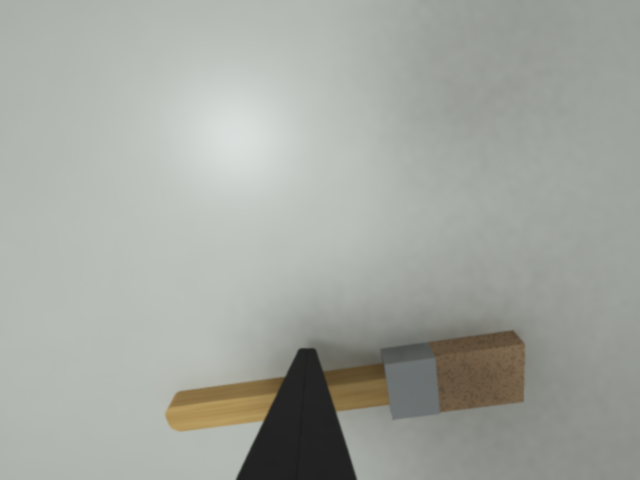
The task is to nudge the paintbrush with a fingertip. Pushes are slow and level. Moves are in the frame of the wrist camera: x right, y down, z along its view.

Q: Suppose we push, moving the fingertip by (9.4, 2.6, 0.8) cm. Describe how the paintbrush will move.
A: It slides, and turns clockwise by about 15° (seen from above).

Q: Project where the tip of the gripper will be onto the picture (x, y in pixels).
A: (480, 393)

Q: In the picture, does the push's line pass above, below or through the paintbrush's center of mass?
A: Above it

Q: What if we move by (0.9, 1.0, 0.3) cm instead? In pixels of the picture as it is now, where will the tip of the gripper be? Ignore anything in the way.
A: (323, 368)

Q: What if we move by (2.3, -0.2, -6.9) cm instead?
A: (370, 412)
